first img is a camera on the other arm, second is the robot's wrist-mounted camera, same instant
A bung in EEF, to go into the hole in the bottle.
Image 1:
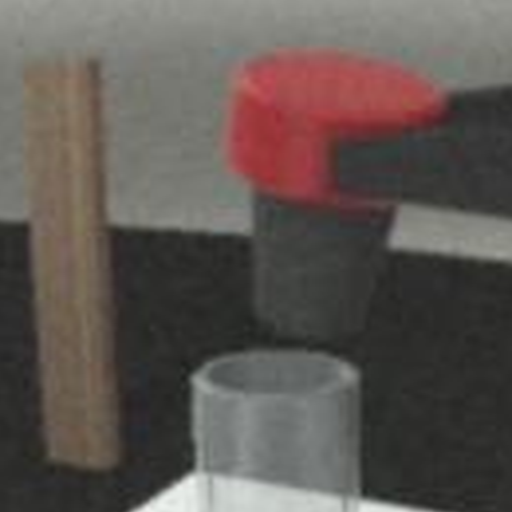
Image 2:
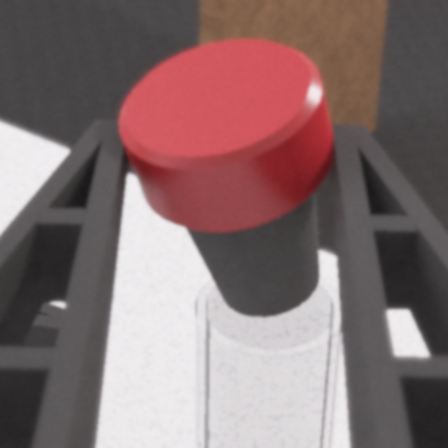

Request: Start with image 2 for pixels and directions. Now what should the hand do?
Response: Swing the bung's upper end 13° to the right and 6° away from the viewer, pivoting on its bottom. Shift the bung 4.1 mm away from the viewer. Then push it straight in.
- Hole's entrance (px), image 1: (276, 373)
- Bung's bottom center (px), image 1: (309, 312)
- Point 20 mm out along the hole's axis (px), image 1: (274, 217)
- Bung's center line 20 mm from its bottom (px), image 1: (329, 163)
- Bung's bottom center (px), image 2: (270, 280)
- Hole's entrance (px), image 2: (269, 306)
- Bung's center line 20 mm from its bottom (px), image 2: (237, 164)
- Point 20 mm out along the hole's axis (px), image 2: (275, 186)
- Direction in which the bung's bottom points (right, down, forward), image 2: [0.22, 0.75, 0.62]
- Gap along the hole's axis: 7.9 mm
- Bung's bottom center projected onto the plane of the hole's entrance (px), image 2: (268, 325)
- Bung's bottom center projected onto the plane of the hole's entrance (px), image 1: (309, 372)
